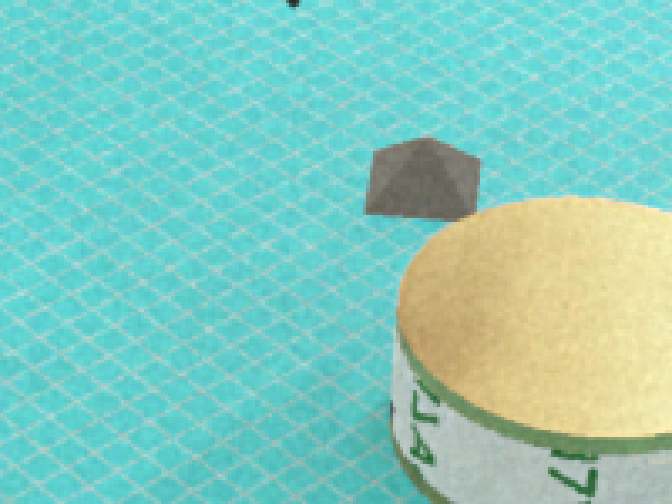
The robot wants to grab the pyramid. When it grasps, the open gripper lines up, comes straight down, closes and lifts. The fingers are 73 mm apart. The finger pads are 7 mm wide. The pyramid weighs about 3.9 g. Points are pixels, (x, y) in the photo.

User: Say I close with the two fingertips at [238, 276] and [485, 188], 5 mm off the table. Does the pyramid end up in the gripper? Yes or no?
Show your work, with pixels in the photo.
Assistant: Way in: clear.
The fingers overlap it by 1 mm from their tips.
They only catch its edge, so the first finger pushes it aside.
Answer: No
